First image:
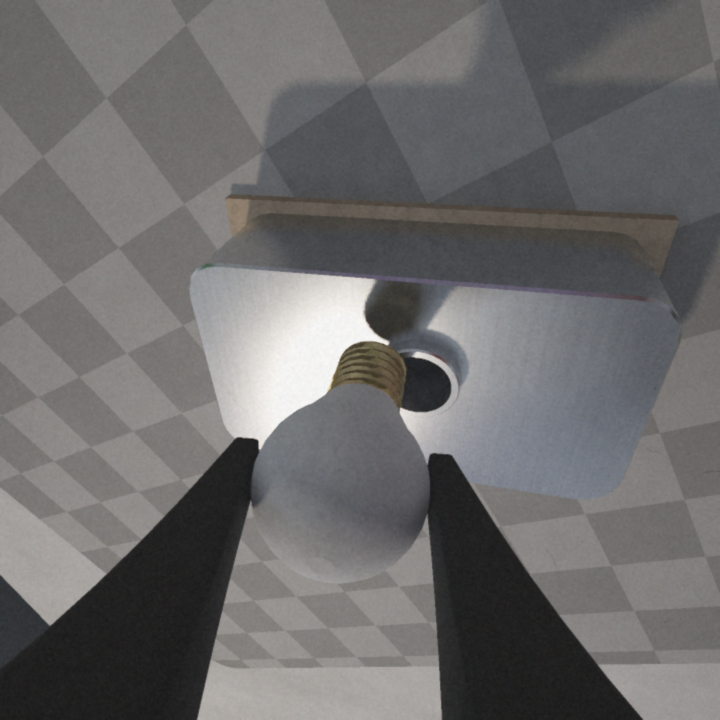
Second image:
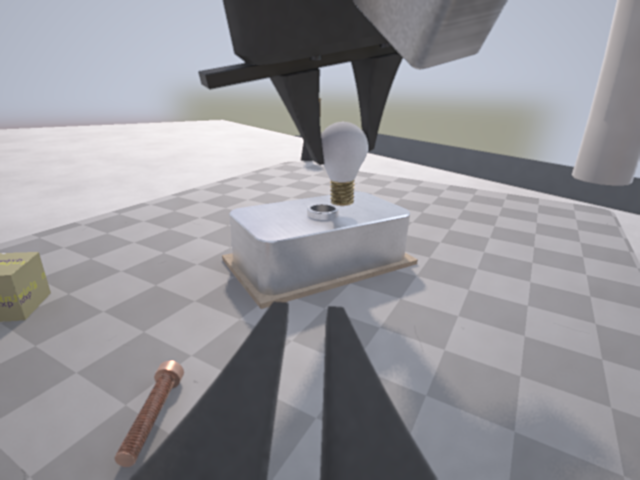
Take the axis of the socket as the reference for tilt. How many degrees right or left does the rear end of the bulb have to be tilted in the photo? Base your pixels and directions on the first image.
3° left.
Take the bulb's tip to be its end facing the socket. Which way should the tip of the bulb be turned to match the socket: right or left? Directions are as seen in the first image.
Right
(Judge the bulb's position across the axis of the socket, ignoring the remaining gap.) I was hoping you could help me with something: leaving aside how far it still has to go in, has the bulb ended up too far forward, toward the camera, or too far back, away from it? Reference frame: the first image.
forward
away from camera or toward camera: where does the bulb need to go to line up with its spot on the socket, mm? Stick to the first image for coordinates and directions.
away from camera, 4.9 mm
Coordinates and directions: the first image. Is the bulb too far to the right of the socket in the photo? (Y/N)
N
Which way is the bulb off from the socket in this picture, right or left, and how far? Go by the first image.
Left, 9.6 mm
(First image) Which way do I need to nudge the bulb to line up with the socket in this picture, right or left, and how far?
Right, 9.6 mm
